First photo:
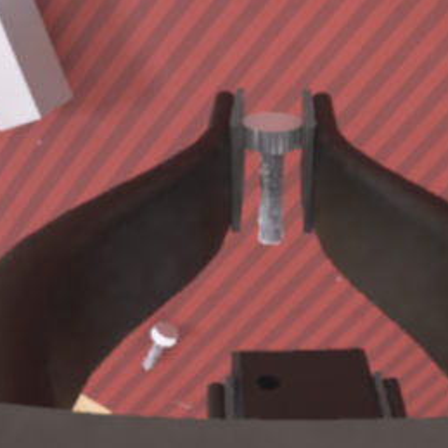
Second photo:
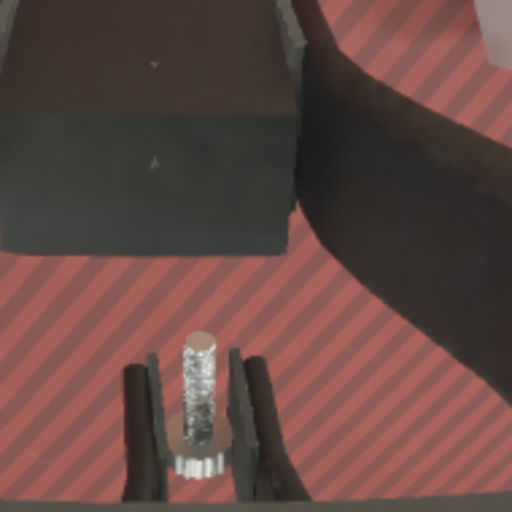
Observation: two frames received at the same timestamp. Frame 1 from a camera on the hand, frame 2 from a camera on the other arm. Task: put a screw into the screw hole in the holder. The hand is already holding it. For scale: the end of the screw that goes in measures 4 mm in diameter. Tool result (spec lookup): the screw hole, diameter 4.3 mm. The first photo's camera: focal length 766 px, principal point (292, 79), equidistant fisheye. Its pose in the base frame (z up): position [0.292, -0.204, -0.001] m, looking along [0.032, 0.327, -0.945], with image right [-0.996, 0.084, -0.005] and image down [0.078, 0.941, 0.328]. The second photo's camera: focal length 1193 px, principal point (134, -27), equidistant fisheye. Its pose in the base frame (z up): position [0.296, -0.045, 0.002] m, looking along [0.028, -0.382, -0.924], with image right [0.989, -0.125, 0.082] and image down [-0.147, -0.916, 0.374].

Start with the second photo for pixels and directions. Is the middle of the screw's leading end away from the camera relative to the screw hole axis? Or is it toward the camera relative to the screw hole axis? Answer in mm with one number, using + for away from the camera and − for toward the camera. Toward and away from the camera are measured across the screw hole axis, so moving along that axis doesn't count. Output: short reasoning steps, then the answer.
The second photo: tip at (200, 341), screw hole at (207, 150)
The first photo: tip at (270, 238), screw hole at (268, 382)
Let g be the gap along the axis, d the offset away from the second photo's camera, and s the offset to the right in the second photo
s ≈ 0.1 mm
In the second photo it looks 23.3 mm out along the axis: 0.85 g - 0.53 d = 23.3
In the first photo it looks 23.5 mm out along the axis: 0.76 g + 0.64 d - 0.1 s = 23.5
Solving: g = 28.9 mm, d = 2.4 mm
Answer: 2.4
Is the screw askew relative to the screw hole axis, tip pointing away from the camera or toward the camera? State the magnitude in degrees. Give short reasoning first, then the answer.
Tip at (200, 341)
20 mm back along its center line: (197, 449)
If it were straight, that would be at (194, 454)
The difference has a component of 4.5 px away from the camera
At about 5.38 px/mm, that's 4.5 / 5.38 = 0.8 mm
Its tail end leans asin(0.8 / 20) = 2° that way, so its tip points toward the camera
Answer: 2° toward
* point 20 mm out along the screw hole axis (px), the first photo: (271, 292)
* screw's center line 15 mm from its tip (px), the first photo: (271, 154)
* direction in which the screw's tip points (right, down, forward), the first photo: [-0.02, 0.96, 0.27]
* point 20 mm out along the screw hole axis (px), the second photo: (201, 297)
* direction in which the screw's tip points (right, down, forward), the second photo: [-0.02, -0.90, -0.43]
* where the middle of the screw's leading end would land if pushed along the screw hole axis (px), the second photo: (209, 138)
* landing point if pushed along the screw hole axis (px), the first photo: (265, 373)
